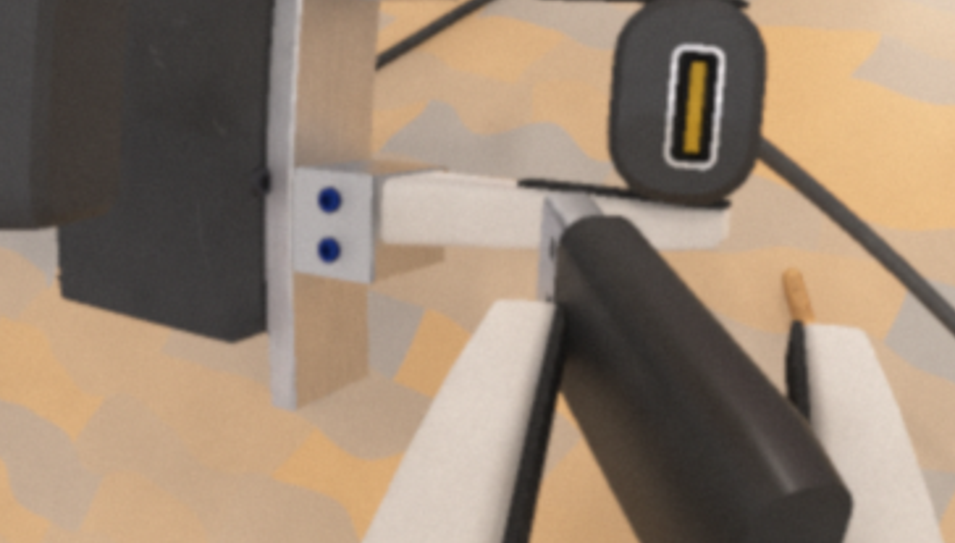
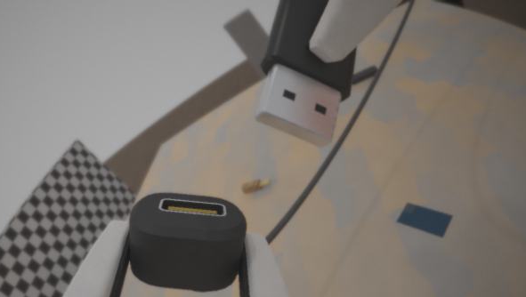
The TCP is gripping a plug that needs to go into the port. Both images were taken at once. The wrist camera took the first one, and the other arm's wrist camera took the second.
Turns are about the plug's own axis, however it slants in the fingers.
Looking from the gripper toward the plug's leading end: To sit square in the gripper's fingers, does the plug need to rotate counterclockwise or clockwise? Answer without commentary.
counterclockwise
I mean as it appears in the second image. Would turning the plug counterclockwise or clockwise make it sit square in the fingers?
clockwise
